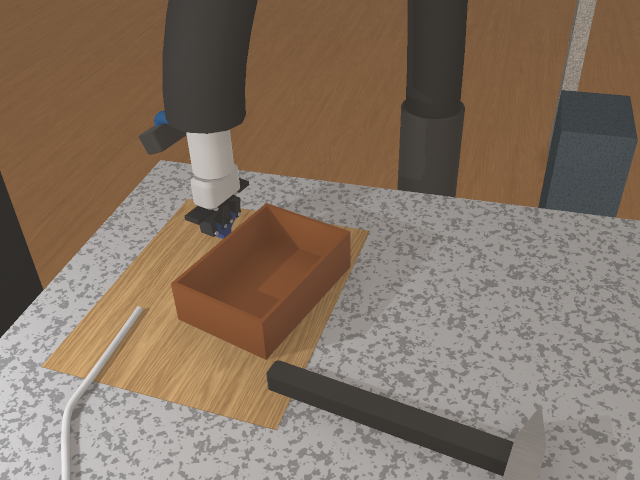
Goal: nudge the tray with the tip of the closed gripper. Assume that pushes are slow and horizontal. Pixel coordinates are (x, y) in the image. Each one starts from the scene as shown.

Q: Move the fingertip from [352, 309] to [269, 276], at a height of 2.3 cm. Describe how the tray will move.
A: It slides along with almost no turn.

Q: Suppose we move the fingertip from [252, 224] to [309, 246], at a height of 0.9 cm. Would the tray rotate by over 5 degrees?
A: Yes

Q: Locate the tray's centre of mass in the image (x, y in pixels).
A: [266, 279]

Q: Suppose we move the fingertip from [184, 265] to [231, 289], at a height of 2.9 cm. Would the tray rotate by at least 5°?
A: Yes.

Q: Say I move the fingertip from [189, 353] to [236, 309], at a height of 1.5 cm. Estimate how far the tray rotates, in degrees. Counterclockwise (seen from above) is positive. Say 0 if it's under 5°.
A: 0

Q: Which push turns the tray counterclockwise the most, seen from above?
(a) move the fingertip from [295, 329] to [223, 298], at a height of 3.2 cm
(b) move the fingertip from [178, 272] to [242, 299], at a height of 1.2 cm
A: (b)
